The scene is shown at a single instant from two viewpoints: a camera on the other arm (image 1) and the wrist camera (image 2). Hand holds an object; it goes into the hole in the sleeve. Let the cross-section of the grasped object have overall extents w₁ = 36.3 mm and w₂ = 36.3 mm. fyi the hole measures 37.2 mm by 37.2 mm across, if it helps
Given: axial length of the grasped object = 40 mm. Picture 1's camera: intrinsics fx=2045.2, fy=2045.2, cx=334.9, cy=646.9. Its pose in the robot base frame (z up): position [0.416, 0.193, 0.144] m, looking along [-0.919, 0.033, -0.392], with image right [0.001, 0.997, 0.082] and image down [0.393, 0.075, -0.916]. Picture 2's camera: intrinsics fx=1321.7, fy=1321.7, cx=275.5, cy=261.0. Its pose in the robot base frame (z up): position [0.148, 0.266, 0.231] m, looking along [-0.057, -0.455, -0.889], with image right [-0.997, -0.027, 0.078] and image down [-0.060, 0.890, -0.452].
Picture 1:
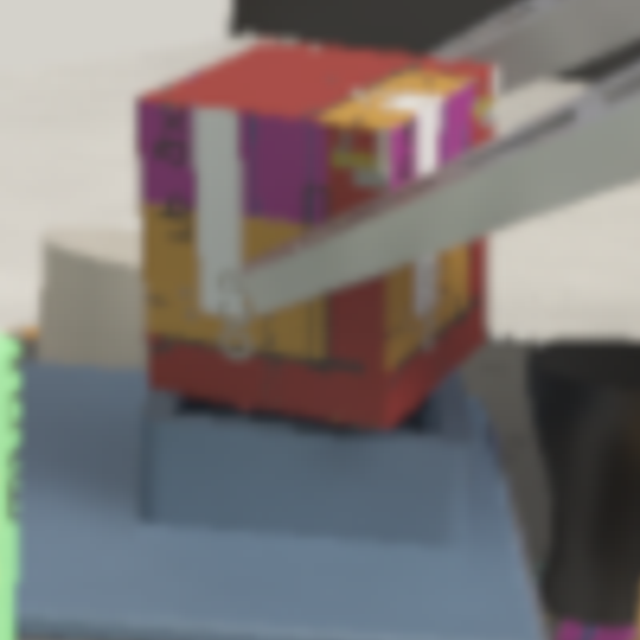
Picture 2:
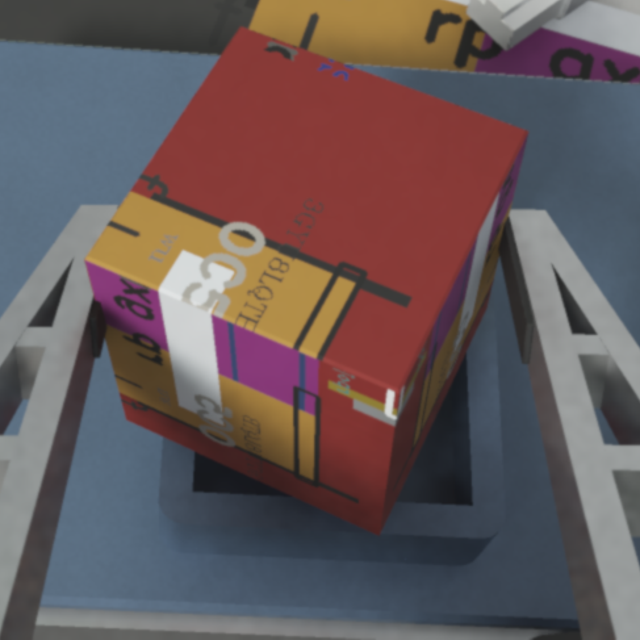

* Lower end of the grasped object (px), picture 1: (322, 366)
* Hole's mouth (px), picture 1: (310, 387)
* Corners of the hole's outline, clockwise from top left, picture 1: (190, 344), (432, 363), (444, 436), (172, 414)
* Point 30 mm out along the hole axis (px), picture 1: (326, 179)
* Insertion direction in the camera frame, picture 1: [-0.08, 0.92, 0.39]
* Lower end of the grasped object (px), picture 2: (310, 364)
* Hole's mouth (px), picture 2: (334, 368)
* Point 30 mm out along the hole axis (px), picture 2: (364, 271)
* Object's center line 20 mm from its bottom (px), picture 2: (311, 287)
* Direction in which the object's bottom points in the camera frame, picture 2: [0.02, 0.53, 0.85]
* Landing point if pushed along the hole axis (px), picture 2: (307, 376)
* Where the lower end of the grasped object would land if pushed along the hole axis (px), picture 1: (319, 395)

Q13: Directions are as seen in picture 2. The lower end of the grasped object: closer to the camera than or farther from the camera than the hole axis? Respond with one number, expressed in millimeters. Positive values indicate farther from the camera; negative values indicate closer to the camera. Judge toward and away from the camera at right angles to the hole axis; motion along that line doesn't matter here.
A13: -2.3

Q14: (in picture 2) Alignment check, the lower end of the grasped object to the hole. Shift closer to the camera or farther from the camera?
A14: Farther

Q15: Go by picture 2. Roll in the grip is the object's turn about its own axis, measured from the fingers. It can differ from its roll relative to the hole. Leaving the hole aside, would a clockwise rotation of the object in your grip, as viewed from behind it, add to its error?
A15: Yes

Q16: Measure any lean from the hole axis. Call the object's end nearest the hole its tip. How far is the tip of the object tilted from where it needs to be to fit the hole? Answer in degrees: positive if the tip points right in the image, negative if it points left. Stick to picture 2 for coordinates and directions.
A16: +7°

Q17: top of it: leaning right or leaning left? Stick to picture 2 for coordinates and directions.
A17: left

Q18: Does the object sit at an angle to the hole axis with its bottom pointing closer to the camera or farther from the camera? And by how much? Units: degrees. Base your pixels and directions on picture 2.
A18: 3° closer

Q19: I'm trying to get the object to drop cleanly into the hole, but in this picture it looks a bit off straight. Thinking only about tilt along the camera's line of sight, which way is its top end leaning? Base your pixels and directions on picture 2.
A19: Away from the camera

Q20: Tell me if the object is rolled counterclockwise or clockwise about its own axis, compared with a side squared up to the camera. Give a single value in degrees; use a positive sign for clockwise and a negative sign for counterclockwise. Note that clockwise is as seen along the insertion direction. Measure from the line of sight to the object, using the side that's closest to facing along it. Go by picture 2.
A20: 25

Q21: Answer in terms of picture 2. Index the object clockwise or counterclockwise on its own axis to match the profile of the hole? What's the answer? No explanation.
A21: Counterclockwise

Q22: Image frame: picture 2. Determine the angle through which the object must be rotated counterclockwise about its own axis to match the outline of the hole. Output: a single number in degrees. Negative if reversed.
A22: 25
